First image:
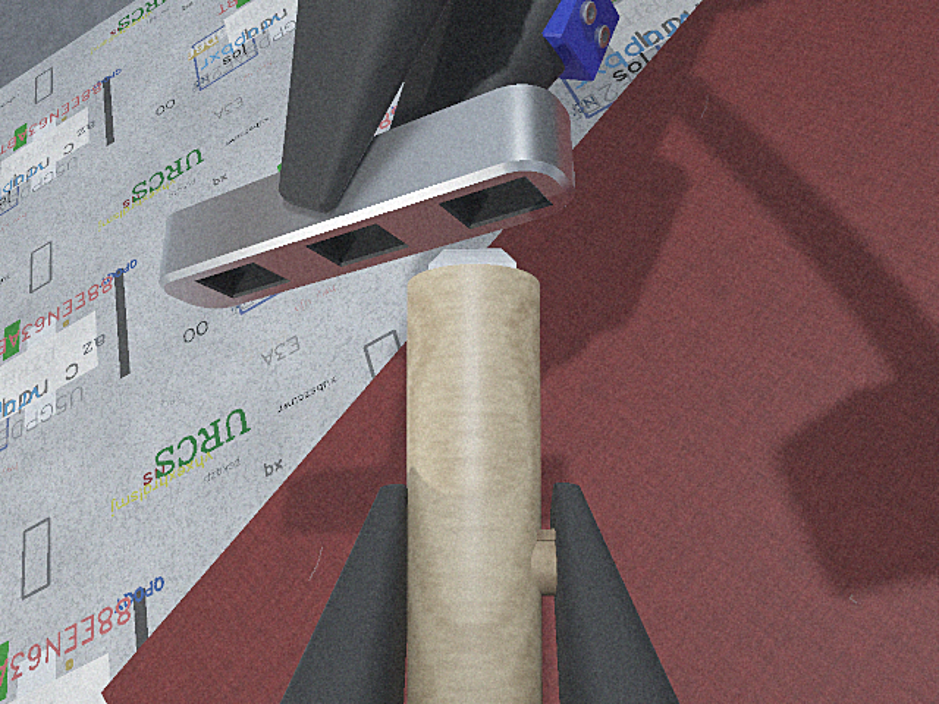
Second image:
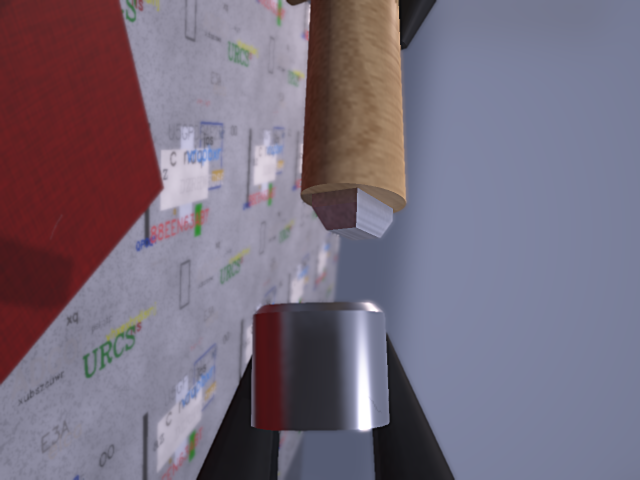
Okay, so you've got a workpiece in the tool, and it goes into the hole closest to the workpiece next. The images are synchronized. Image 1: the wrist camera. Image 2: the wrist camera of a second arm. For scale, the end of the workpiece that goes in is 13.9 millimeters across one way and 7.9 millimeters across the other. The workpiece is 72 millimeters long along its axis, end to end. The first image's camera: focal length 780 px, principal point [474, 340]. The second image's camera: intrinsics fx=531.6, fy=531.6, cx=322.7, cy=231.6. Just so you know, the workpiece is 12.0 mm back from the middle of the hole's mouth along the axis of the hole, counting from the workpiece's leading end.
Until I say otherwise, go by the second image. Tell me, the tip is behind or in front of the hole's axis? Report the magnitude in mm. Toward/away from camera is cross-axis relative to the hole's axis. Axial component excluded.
behind, 2 mm
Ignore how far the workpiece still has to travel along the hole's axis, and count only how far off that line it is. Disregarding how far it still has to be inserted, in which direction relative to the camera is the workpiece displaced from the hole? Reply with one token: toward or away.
away
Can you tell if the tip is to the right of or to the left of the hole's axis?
right
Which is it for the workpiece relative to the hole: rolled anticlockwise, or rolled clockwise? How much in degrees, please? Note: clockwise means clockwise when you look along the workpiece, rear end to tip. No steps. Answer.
clockwise, 28 degrees
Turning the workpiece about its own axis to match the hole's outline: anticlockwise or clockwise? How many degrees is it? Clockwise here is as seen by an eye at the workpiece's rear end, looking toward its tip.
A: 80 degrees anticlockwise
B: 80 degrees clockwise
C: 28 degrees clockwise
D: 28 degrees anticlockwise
D
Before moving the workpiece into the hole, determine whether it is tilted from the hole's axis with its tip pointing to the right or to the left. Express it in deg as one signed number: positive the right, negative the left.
-2
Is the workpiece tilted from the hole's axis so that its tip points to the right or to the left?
left
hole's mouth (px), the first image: [496, 204]
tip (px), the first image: [473, 256]
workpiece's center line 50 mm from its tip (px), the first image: [474, 571]
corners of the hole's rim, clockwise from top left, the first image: [442, 204], [524, 178], [549, 204], [470, 227]
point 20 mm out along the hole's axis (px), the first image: [499, 310]
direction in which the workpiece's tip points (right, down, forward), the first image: [0.00, -0.93, 0.37]
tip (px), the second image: [354, 234]
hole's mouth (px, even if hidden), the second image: [322, 308]
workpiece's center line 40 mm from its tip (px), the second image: [355, 14]
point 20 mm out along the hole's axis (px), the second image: [319, 184]
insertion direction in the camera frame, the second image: [0.02, 0.98, -0.21]
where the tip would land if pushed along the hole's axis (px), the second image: [356, 308]
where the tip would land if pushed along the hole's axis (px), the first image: [472, 193]
